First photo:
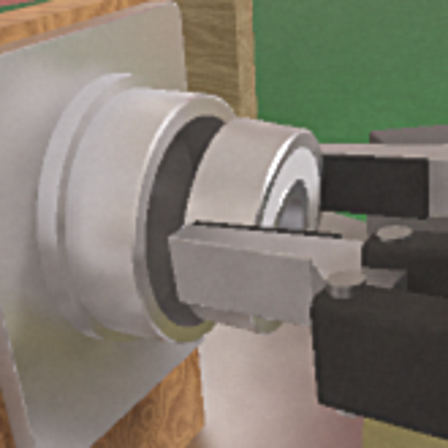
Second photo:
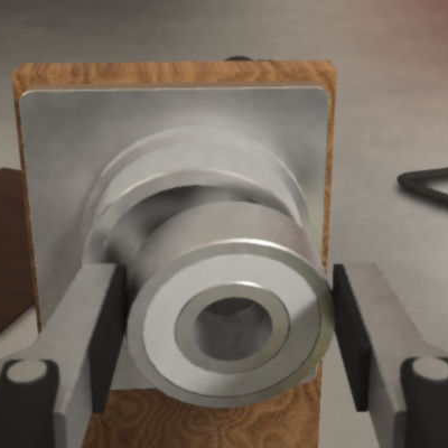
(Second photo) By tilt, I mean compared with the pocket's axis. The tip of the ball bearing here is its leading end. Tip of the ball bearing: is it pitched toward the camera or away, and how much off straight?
Toward, 5°
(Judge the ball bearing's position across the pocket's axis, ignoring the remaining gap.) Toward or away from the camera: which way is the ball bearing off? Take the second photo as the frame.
Away from the camera
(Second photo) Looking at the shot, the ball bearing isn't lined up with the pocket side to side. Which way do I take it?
Left
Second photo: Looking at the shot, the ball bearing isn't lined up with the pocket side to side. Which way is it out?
Right
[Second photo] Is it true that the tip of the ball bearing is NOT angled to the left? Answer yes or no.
no
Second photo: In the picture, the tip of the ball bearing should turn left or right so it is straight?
right
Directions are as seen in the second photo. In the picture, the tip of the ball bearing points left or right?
left
